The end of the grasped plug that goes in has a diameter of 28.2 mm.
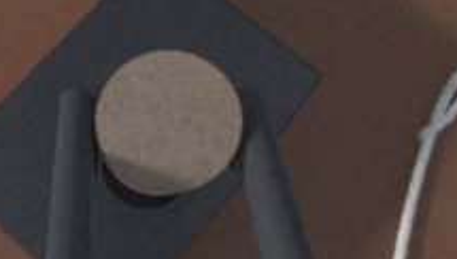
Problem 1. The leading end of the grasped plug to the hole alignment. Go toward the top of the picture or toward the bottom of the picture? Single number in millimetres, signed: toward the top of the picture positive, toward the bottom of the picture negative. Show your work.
Lower end at (155, 148), hole at (147, 165)
Gap along the axis ≈ 38.6 mm
Pushed straight in, it lands at (147, 165)
Its miss has a component of 0.4 px toward the bottom of the picture
Scale that way ≈ 3.05 px/mm
Offset = 0.4 / 3.05 = 0.1 mm
So: 0.1
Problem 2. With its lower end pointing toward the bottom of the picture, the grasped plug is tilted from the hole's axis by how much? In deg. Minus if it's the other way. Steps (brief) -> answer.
Lower end at (155, 148)
30 mm back along its center line: (164, 129)
If it were straight, that would be at (164, 129)
The difference has a component of 0.3 px toward the bottom of the picture
At about 4.4 px/mm, that's 0.3 / 4.4 = 0.1 mm
Its tail end leans asin(0.1 / 30) = 0° that way
So: 0
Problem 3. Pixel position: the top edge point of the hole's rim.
(146, 122)
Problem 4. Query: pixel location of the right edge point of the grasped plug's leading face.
(198, 147)
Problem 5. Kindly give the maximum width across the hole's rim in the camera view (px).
90 px
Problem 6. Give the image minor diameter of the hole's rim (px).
86 px
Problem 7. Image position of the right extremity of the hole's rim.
(191, 164)
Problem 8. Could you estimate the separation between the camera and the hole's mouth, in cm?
21.7 cm
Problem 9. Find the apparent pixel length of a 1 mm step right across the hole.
3.2
